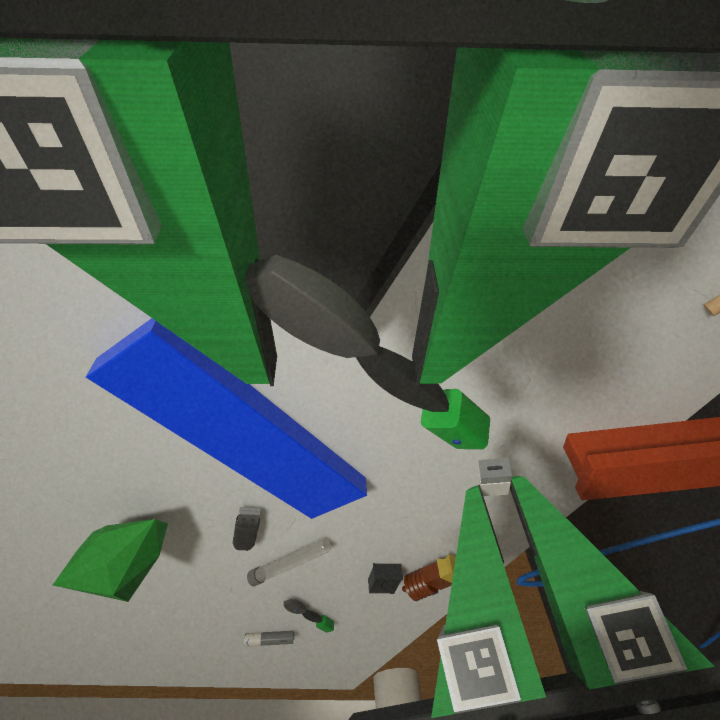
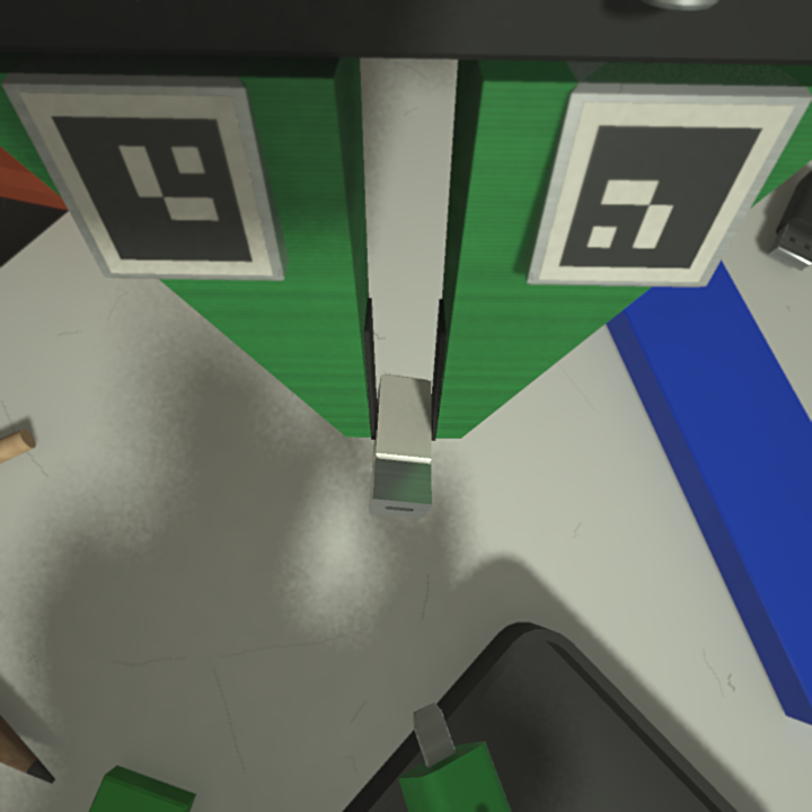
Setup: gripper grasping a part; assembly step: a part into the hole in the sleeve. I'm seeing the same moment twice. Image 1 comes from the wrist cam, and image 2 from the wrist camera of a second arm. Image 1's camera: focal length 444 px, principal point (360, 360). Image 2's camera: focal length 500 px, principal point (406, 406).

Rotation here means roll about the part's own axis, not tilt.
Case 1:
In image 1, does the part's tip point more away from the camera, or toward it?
Away
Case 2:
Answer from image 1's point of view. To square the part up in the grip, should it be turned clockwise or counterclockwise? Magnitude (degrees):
Counterclockwise, 16°
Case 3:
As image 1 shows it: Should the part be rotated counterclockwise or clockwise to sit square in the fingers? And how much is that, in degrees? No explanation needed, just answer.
Counterclockwise, 16°
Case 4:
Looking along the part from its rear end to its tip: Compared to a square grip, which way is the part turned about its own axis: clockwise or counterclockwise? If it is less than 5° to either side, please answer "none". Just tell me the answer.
Clockwise
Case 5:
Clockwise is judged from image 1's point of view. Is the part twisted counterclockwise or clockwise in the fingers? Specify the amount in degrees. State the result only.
Clockwise, 16°
